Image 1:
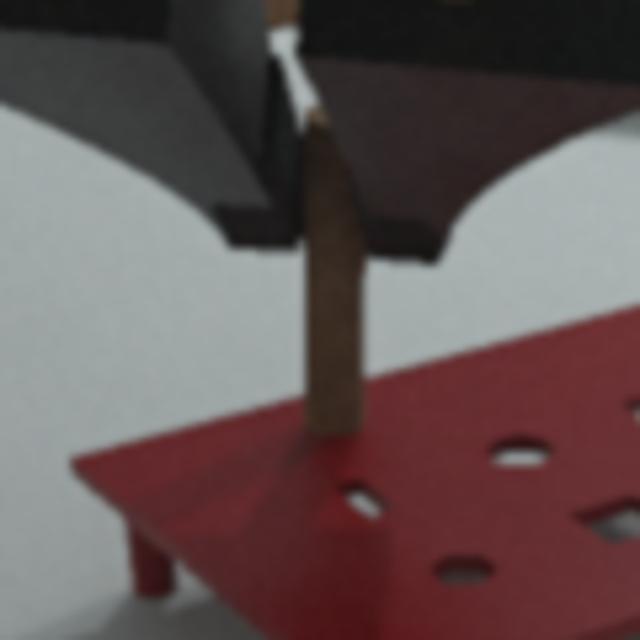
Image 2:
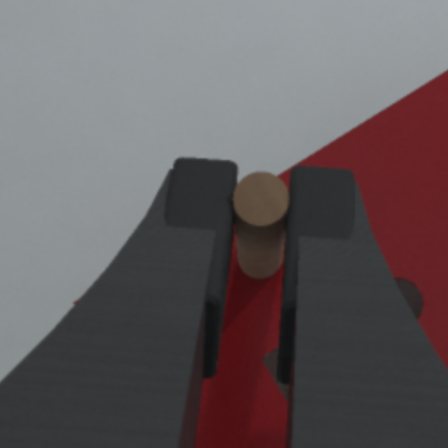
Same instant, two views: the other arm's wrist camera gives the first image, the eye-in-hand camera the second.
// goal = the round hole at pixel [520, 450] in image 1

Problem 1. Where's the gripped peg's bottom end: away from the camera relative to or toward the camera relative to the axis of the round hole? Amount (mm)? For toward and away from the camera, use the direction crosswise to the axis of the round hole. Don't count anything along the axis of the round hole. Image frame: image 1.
Away, 7.7 mm
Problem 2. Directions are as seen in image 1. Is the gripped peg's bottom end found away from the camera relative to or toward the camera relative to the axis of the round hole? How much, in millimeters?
Away, 7.7 mm
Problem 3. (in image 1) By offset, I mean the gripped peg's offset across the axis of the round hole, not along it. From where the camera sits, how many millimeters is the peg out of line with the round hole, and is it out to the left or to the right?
19.7 mm, to the left
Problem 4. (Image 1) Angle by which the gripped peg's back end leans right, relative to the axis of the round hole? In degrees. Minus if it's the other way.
4
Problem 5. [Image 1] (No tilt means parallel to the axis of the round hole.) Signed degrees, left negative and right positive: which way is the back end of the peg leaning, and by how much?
+4°
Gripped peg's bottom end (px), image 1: (334, 422)
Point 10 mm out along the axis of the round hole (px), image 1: (516, 365)
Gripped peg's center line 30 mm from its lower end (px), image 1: (335, 160)
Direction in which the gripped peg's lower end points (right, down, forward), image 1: [-0.12, 0.85, 0.51]
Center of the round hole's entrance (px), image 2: (398, 302)
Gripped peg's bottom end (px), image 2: (260, 255)
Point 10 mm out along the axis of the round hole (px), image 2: (401, 291)
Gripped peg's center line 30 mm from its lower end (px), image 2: (260, 208)
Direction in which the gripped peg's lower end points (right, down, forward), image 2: [-0.03, 0.39, 0.92]
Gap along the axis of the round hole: 0.4 mm
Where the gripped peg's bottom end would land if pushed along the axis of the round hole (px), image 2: (260, 256)
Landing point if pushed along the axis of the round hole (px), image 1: (334, 425)
